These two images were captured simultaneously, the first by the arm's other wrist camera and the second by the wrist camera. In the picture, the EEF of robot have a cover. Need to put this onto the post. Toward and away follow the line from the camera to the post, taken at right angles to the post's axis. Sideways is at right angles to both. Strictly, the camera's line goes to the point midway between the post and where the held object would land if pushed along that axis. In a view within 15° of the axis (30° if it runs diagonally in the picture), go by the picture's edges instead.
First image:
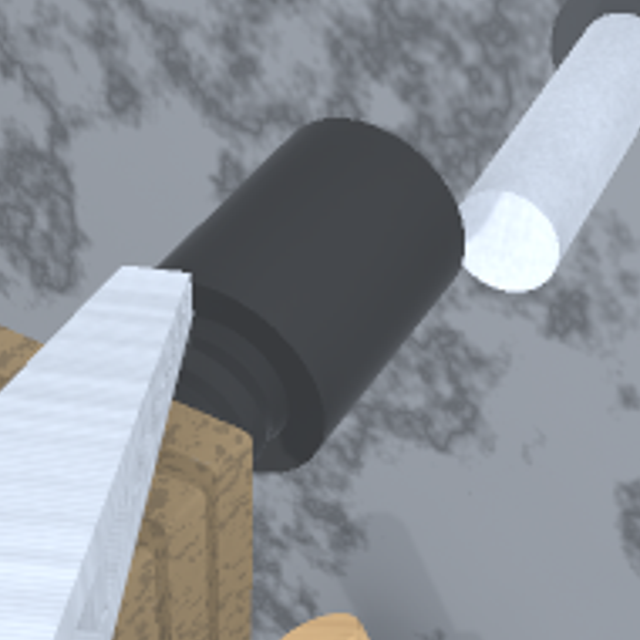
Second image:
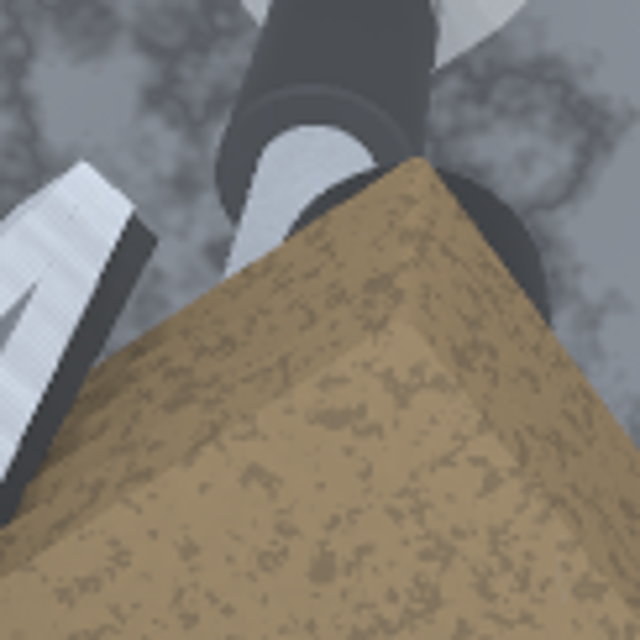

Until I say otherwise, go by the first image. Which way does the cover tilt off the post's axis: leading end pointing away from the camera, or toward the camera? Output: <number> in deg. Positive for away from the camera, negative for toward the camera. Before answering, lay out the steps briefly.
Leading end at (371, 211)
30 mm back along its center line: (179, 424)
If it were straight, that would be at (212, 410)
The difference has a component of 33.2 px away from the camera
At about 9.31 px/mm, that's 33.2 / 9.31 = 3.6 mm
Its rear end leans asin(3.6 / 30) = 7° that way, so its leading end points toward the camera
So: -7

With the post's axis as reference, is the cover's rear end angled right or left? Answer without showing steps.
left
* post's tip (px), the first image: (504, 242)
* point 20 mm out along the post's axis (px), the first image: (420, 369)
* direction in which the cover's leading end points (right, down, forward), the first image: [0.36, -0.66, 0.66]
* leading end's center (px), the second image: (411, 295)
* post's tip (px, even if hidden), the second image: (275, 366)
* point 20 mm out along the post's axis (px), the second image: (244, 497)
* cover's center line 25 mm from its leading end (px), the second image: (401, 406)
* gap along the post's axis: 2.4 mm
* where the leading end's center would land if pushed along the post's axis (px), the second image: (413, 282)
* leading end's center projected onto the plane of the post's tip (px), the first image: (382, 198)
